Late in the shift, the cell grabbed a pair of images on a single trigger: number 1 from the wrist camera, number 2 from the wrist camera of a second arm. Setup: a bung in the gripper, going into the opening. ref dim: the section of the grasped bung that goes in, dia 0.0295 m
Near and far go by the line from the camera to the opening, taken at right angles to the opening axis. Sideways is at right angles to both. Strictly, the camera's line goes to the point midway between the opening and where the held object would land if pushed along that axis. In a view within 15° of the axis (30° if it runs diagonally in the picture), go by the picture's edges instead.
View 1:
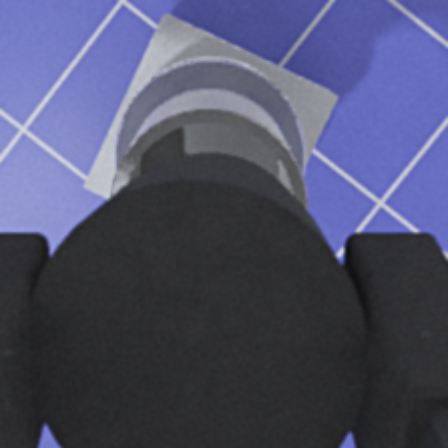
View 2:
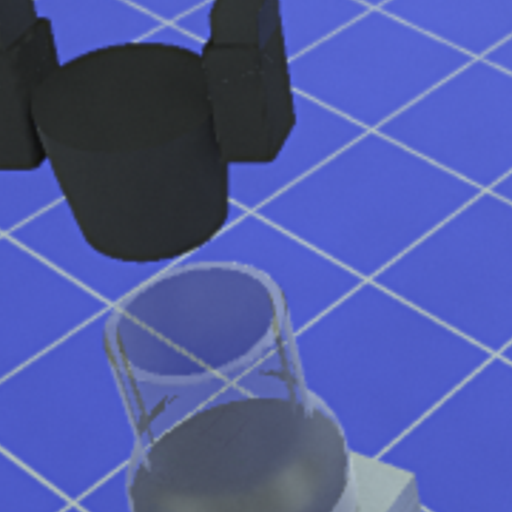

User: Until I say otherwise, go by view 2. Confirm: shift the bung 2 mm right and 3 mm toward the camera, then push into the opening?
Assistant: Not yet. That move goes the wrong way. Tilt the bung's rear end 3° left, pivoting on its leading end. Move the bung 2 mm right and 3 mm away from the camera. Then push it straight in.
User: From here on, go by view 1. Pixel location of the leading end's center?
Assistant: (210, 251)
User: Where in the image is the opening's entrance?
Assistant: (208, 208)
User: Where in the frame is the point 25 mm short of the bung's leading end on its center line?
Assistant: (196, 337)
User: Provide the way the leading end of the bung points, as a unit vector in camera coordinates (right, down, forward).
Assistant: [0.07, -0.04, 1.00]
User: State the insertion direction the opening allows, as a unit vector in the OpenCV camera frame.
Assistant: [0.02, -0.05, 1.00]
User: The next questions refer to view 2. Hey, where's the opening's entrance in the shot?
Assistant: (195, 319)
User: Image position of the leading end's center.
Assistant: (155, 213)
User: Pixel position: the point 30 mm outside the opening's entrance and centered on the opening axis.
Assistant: (162, 206)
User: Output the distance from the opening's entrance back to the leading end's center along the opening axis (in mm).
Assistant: 31 mm
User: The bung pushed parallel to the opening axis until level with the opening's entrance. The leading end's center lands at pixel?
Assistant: (190, 330)
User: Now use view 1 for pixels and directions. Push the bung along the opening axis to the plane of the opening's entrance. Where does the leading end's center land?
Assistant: (211, 191)
